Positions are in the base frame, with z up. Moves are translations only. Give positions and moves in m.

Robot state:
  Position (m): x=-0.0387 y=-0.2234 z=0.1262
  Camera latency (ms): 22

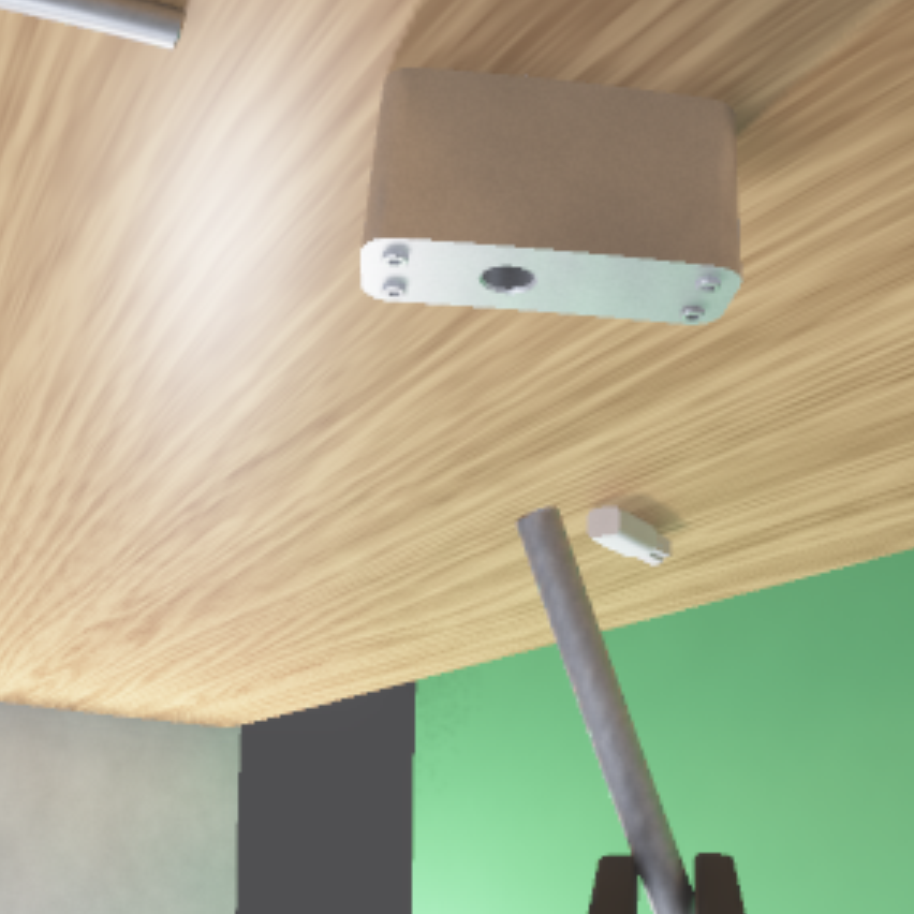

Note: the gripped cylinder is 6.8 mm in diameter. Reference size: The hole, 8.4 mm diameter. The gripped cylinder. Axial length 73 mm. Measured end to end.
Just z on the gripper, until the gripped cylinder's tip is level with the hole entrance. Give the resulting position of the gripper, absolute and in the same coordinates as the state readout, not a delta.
x=-0.0387 y=-0.2234 z=0.0862

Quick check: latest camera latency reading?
22 ms

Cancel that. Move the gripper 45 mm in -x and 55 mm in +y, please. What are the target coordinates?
x=-0.0837 y=-0.1684 z=0.1262
